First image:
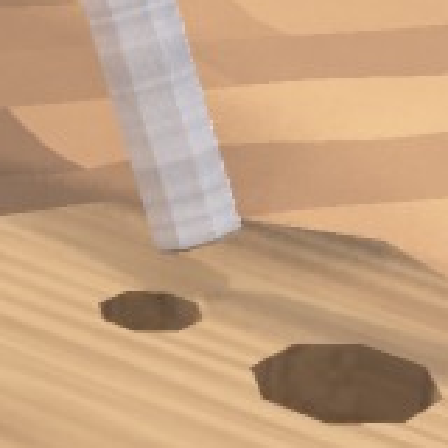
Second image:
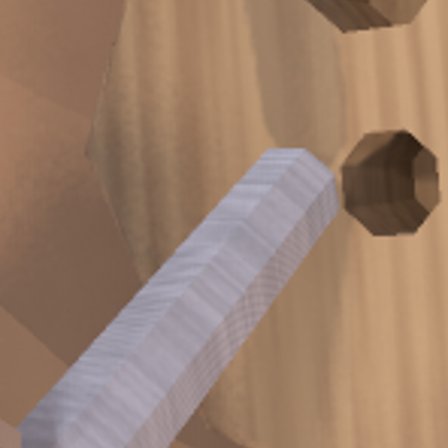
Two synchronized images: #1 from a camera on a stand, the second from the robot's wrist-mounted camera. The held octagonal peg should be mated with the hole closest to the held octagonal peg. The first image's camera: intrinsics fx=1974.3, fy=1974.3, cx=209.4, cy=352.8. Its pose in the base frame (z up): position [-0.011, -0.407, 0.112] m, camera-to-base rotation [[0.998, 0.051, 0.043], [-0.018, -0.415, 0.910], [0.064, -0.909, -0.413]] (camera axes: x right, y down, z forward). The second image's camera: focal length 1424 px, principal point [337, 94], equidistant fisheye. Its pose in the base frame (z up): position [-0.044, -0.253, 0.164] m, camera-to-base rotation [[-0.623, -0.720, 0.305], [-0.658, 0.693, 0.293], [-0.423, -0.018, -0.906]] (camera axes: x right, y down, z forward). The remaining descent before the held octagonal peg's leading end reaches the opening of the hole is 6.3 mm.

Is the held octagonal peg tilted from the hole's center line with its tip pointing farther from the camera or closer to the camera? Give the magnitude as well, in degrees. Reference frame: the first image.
Closer, 10°
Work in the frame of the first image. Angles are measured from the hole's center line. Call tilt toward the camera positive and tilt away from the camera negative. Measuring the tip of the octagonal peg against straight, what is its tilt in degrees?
+10°
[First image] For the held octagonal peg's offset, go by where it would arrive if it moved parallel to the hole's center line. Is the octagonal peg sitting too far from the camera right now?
Yes
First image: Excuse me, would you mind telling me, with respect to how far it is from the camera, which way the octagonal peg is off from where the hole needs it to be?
Too far from the camera
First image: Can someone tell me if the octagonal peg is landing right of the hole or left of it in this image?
It's landing right of it.
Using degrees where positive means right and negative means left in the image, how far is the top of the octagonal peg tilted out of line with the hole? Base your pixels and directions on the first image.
-20°
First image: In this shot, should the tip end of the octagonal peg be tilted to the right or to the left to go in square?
It should be tilted to the left.
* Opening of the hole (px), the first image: [150, 311]
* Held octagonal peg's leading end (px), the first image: [200, 240]
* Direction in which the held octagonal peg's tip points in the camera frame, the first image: [0.28, 0.93, 0.24]
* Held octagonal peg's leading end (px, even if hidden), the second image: [294, 189]
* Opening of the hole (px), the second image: [389, 183]
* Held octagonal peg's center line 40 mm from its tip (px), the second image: [135, 385]
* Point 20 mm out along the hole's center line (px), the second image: [306, 191]
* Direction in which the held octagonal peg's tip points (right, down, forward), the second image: [0.29, -0.34, 0.89]
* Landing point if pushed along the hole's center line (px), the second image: [320, 186]
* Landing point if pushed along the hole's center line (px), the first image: [196, 292]
